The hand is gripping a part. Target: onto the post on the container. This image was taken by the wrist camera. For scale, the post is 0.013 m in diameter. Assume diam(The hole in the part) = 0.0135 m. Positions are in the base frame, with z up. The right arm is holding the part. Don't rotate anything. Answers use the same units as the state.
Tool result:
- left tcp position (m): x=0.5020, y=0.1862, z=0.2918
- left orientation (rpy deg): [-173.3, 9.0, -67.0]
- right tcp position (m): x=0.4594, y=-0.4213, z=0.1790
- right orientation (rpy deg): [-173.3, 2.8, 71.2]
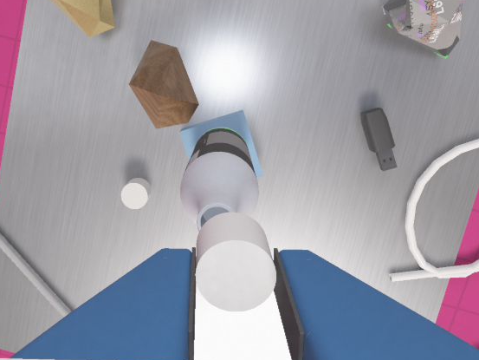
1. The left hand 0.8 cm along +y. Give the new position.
x=0.5020, y=0.1942, z=0.2918
